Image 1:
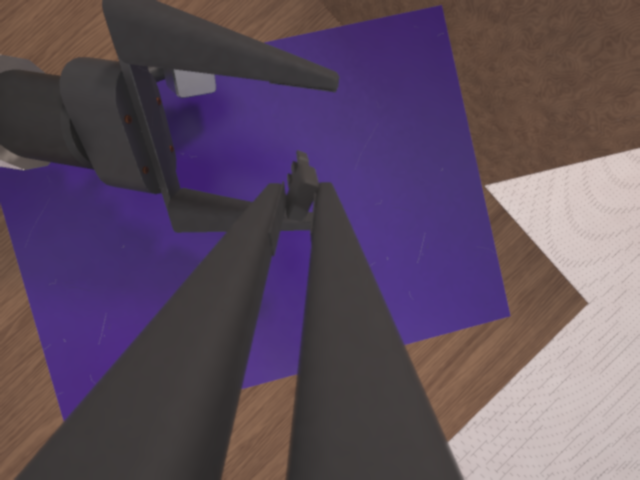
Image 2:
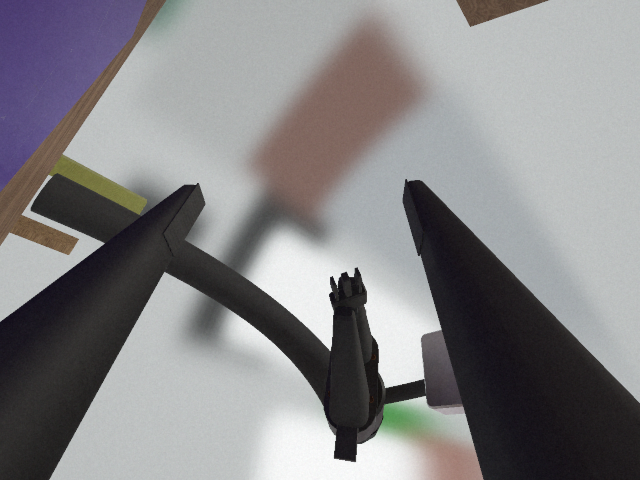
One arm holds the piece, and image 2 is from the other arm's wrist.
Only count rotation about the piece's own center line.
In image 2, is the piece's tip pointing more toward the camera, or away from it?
Toward
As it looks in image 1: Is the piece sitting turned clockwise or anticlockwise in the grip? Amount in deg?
26 deg clockwise
